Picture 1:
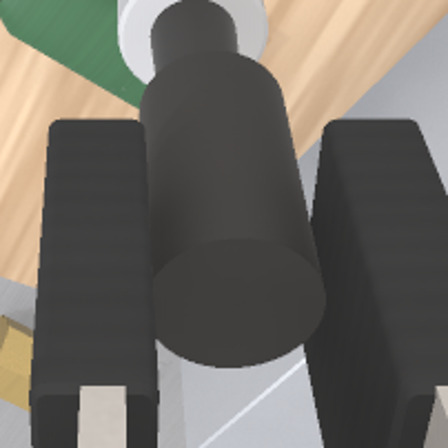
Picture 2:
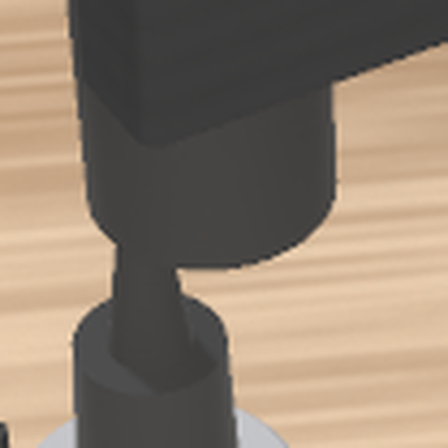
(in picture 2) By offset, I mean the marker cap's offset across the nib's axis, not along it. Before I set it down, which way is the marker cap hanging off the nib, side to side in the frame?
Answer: Right
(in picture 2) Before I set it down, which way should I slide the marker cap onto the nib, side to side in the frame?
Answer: Left
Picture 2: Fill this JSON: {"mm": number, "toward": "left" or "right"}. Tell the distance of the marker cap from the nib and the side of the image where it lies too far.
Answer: {"mm": 4, "toward": "right"}
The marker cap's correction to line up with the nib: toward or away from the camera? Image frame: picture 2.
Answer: Toward
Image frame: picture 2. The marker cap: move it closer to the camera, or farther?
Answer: Closer
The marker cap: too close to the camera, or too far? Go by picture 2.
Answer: Too far
